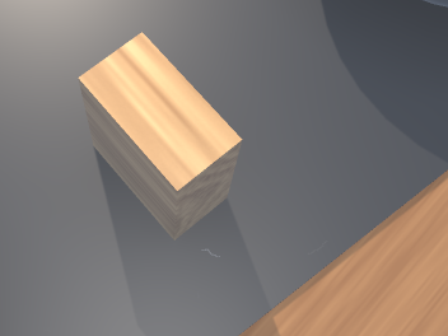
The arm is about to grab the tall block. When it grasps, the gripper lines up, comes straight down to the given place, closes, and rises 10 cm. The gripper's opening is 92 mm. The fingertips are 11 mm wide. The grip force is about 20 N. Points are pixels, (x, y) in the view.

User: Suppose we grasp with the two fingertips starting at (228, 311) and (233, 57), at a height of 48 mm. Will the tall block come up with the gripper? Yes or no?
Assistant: No
